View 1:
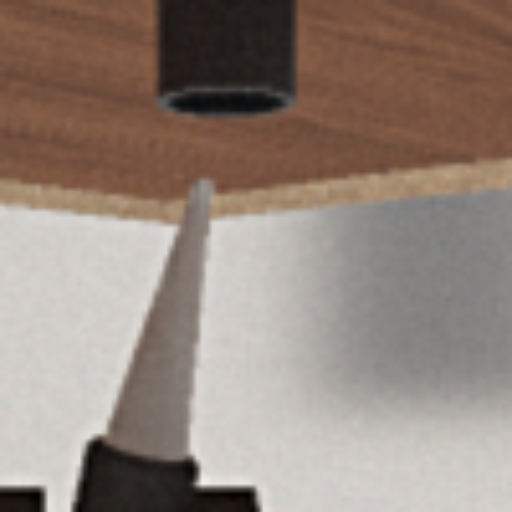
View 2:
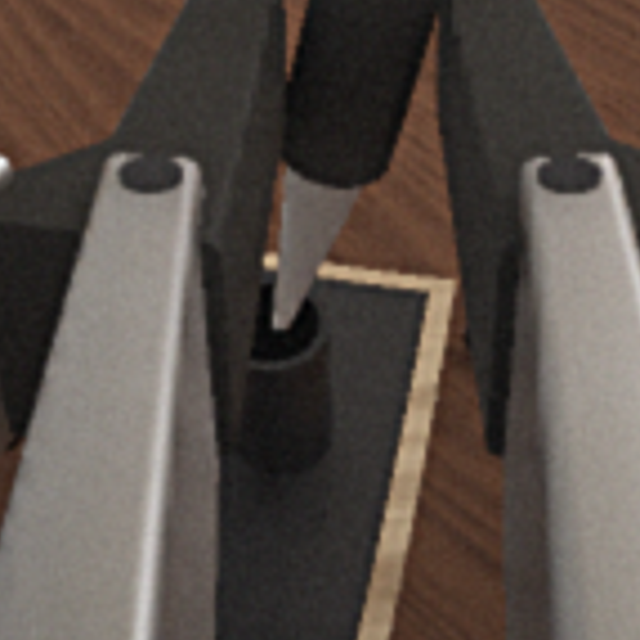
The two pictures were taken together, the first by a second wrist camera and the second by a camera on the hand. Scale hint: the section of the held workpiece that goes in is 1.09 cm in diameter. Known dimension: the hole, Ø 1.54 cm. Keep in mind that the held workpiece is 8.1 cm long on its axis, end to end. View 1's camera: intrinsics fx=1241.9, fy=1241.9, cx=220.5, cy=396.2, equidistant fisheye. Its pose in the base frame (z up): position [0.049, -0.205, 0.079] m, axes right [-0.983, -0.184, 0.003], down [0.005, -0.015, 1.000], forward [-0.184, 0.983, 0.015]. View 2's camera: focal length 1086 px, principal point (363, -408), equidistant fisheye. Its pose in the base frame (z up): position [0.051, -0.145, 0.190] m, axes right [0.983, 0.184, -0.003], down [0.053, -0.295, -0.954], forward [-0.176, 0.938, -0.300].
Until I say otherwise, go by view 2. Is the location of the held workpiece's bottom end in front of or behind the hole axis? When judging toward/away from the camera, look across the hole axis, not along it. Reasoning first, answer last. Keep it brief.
View 2: leading end at (280, 324), hole at (269, 322)
View 1: leading end at (205, 179), hole at (226, 103)
Let g be the gap along the axis, d the offset away from view 2's camera, and s the offset to the right in view 2
s ≈ 1.6 mm
In view 2 it looks -0.4 mm out along the axis: 0.57 g + 0.82 d - 0.01 s = -0.4
In view 1 it looks 9.3 mm out along the axis: 0.98 g + 0.22 d + 0.03 s = 9.3
Solving: g = 11.3 mm, d = -8.3 mm
So: in front

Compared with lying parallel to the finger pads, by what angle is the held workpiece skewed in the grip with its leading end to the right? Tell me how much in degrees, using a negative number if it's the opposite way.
-13

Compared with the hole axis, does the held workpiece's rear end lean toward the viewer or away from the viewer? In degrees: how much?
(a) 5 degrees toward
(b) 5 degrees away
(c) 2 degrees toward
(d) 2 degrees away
b

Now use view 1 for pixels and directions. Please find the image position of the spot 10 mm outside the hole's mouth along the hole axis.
(227, 179)

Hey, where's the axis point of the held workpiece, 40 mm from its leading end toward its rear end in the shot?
(134, 494)

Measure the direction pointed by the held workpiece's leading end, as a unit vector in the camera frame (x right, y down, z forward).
[0.22, -0.97, -0.13]

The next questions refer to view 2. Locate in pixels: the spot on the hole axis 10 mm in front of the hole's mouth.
(265, 286)

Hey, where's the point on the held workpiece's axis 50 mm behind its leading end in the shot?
(359, 54)

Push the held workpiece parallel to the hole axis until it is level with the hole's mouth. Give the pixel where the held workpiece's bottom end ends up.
(284, 364)

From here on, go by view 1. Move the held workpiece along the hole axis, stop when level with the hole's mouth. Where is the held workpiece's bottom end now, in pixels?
(204, 89)

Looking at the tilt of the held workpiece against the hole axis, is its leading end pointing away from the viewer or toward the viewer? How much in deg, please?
toward, 7 degrees

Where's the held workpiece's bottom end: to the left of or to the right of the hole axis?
left
